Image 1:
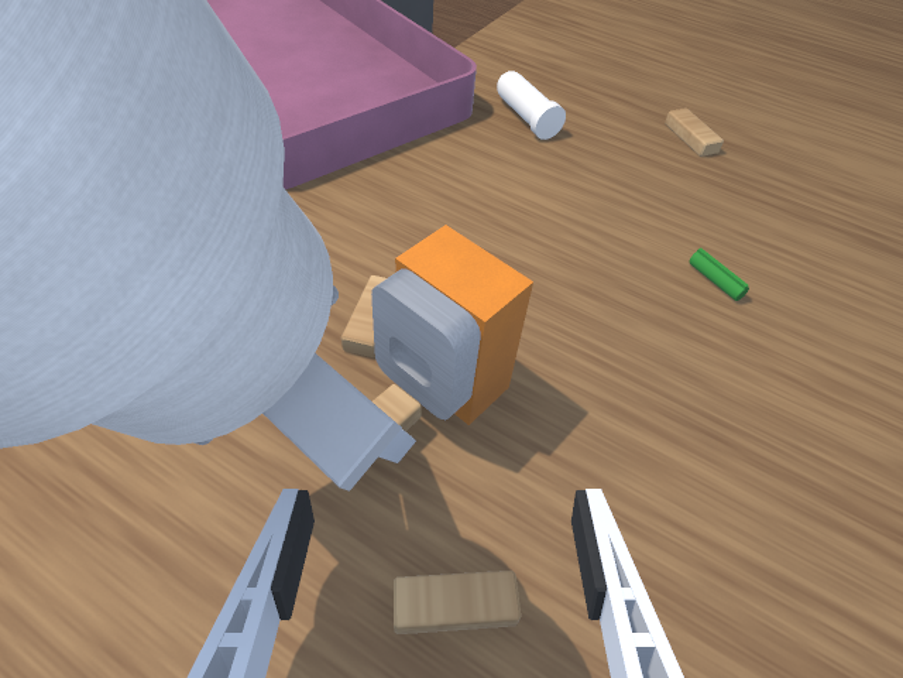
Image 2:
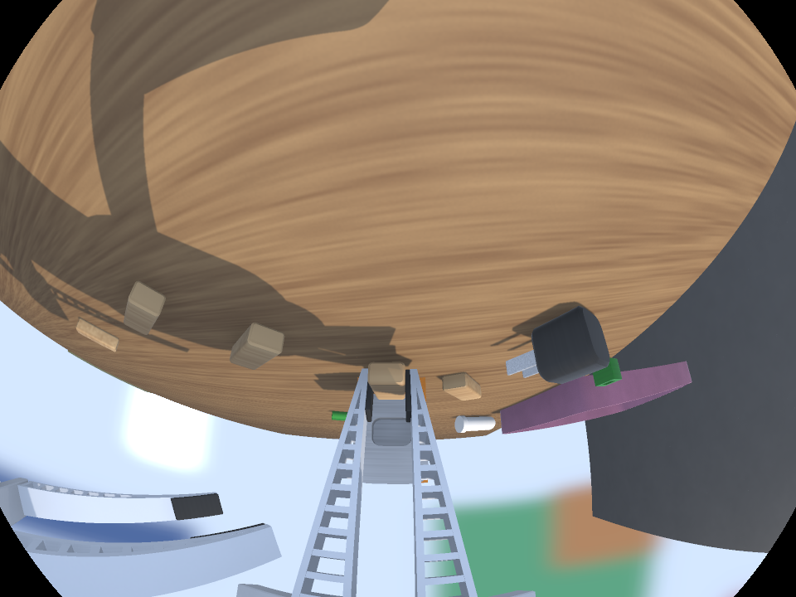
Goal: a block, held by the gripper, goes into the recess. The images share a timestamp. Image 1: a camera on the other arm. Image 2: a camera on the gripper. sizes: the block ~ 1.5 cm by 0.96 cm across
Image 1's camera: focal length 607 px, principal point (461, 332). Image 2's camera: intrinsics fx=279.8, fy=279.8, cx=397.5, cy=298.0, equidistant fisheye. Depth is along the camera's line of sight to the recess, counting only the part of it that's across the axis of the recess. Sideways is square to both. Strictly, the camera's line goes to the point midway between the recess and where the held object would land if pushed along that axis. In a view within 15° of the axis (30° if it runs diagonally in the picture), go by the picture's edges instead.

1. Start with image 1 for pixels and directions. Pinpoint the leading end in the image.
(408, 399)
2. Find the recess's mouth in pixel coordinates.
(409, 362)
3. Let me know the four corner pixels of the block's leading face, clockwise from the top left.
(395, 383), (421, 404), (420, 415), (395, 395)
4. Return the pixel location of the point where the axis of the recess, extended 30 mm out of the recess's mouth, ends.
(344, 414)
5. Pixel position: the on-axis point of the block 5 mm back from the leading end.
(398, 407)
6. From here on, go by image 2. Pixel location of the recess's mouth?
(391, 431)
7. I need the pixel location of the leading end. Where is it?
(391, 391)
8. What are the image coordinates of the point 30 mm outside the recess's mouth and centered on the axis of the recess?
(390, 426)
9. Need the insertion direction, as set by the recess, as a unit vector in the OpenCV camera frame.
[0.00, 0.53, 0.85]
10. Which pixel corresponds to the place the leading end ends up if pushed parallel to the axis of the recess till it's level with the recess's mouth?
(391, 391)
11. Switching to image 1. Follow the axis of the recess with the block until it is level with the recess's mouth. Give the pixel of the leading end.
(410, 397)
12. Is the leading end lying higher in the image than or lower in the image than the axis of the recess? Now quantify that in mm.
lower, 10.1 mm
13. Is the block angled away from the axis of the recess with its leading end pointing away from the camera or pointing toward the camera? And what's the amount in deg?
away, 2 degrees
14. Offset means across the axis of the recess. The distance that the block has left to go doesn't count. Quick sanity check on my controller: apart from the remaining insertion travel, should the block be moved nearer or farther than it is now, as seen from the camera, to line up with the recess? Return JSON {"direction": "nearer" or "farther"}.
{"direction": "nearer"}
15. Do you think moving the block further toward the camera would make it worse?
No
